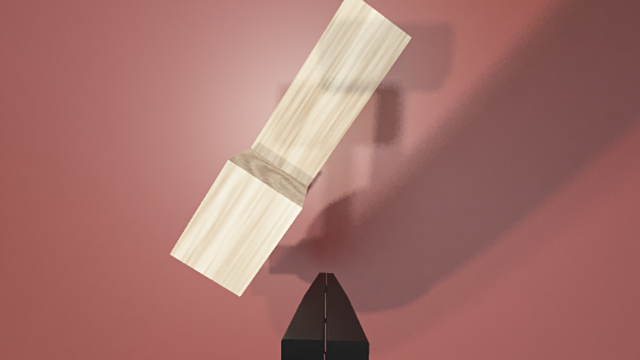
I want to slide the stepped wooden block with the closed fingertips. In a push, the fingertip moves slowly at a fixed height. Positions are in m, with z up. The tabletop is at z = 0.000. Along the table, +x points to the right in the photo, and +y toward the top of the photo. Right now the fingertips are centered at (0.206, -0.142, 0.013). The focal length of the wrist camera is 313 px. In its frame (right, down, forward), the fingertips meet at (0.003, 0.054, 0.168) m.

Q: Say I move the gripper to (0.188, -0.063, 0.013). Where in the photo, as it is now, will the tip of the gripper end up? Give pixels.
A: (287, 131)

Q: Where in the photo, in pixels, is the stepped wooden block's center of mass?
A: (277, 169)

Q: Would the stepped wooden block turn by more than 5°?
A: Yes.
